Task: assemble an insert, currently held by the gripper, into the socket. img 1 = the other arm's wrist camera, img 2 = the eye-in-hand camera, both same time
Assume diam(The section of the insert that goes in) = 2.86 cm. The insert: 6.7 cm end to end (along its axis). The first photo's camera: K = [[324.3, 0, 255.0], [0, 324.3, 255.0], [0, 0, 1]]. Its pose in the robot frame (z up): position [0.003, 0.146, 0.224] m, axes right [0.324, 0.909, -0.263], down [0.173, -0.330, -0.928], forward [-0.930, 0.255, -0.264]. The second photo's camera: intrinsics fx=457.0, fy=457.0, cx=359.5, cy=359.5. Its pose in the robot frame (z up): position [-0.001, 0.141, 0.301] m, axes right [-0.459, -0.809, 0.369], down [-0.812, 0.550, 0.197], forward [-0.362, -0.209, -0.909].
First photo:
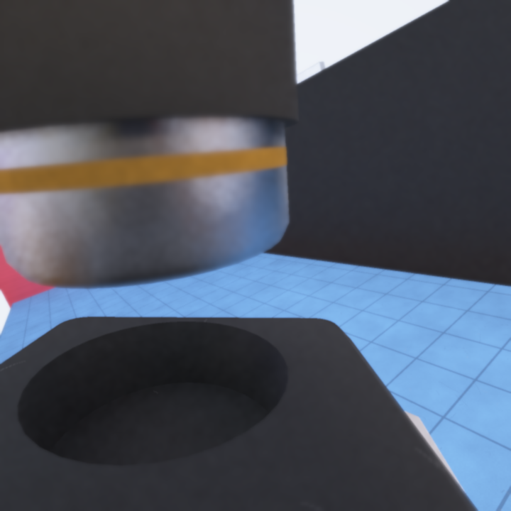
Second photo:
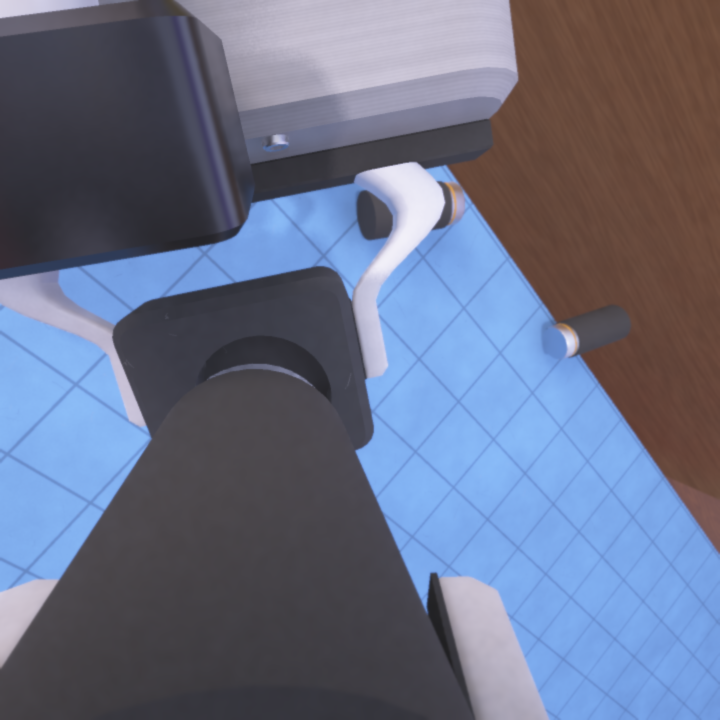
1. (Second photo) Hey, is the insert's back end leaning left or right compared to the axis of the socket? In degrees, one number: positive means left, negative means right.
-2
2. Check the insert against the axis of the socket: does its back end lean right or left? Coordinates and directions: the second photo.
right
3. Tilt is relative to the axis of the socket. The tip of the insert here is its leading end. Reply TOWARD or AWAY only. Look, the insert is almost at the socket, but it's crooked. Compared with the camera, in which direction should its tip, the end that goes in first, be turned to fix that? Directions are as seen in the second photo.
TOWARD
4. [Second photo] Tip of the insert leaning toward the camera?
No
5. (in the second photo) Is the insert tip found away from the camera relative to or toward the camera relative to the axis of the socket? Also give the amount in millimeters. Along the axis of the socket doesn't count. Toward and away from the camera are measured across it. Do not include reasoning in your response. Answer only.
away, 0.1 mm
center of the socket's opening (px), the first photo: (166, 367)
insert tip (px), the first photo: (163, 240)
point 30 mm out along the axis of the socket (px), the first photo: (158, 105)
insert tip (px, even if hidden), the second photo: (257, 436)
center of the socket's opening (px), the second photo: (264, 399)
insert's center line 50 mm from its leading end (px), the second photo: (240, 662)
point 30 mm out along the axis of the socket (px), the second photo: (248, 481)
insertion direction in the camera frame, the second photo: [-0.11, -0.35, 0.93]
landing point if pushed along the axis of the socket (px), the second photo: (264, 400)
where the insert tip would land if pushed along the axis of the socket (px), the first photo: (167, 366)
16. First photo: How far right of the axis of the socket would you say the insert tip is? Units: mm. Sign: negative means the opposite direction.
0.1
